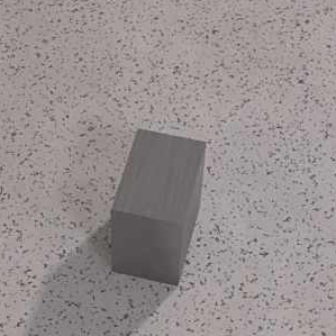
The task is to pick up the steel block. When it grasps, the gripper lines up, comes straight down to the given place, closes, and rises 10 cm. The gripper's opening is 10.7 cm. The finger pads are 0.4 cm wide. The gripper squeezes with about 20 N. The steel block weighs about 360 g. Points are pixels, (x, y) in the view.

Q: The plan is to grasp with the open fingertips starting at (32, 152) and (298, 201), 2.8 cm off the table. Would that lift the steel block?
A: Yes.
